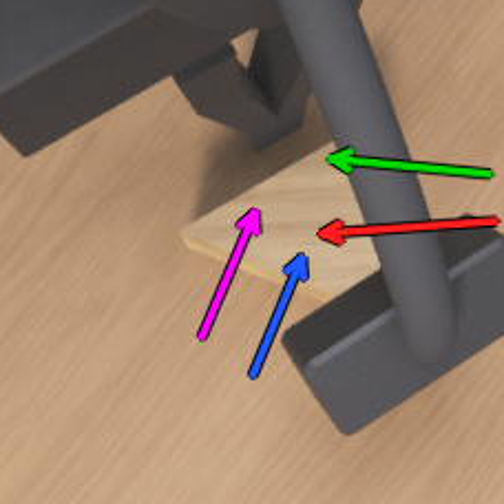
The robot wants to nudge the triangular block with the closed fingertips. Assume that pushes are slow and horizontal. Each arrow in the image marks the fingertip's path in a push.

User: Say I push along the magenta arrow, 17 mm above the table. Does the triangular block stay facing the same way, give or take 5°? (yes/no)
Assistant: no

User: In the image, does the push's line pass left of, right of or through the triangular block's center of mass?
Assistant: Left of it

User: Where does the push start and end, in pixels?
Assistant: From [201, 336] to [254, 212]
